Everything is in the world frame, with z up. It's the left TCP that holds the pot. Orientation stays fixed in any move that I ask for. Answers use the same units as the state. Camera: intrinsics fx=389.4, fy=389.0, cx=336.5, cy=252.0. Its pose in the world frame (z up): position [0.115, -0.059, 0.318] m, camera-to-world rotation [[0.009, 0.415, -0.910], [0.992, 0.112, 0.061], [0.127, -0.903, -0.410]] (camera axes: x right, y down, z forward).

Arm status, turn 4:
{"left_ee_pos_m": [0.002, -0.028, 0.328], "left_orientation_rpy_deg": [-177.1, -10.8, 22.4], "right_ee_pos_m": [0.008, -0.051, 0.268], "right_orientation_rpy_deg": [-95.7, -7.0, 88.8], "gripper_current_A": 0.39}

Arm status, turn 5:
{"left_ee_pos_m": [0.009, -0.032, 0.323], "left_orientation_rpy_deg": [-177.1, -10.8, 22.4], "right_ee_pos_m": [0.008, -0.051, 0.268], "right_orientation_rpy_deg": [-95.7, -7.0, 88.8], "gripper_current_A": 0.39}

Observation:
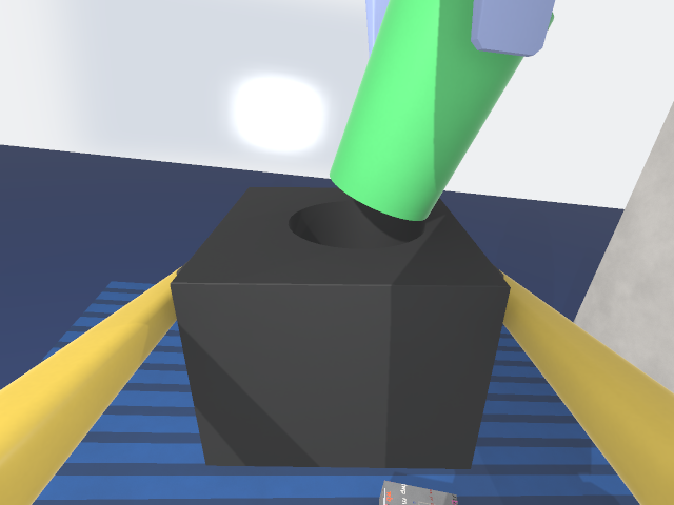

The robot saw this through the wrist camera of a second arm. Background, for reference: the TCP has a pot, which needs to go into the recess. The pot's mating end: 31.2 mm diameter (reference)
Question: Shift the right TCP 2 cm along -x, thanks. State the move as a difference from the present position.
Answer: [-0.020, 0.000, 0.000]
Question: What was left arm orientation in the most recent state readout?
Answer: [-177.1, -10.8, 22.4]
